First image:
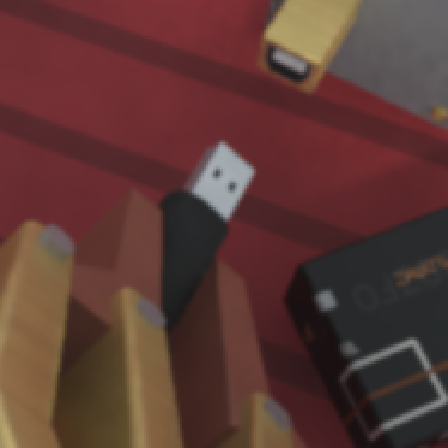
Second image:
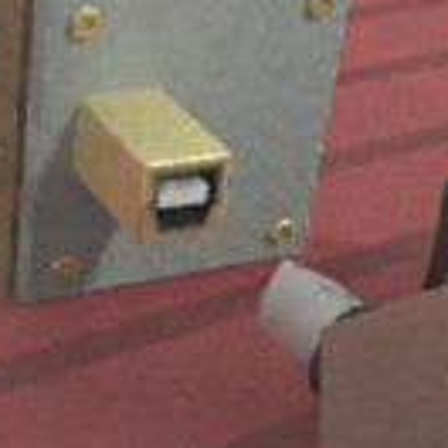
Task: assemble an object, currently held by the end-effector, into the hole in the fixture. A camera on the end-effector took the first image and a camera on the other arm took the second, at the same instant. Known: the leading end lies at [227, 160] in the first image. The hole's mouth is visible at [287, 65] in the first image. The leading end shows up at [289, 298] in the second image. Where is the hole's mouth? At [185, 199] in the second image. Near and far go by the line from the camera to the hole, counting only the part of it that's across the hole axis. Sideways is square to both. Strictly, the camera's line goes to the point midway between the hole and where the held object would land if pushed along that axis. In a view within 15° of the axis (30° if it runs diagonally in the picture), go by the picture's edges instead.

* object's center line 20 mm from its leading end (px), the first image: [175, 249]
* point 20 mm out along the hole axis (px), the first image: [236, 147]
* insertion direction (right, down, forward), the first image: [0.51, -0.75, 0.41]
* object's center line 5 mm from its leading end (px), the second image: [316, 320]
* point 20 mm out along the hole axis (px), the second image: [270, 287]
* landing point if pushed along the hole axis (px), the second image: [186, 192]
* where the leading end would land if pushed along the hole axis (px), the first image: [287, 62]

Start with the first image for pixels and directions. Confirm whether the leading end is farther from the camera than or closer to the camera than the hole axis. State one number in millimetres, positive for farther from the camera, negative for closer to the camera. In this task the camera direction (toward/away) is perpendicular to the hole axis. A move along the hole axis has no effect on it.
-1.0

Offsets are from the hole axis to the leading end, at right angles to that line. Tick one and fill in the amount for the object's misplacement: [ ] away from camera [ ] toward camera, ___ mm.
Toward camera, 1.0 mm

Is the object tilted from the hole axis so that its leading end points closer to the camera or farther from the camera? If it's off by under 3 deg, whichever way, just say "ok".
farther

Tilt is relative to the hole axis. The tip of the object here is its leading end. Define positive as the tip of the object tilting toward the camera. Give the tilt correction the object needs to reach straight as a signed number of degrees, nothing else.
5

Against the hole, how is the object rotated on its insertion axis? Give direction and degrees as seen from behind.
Clockwise 29°
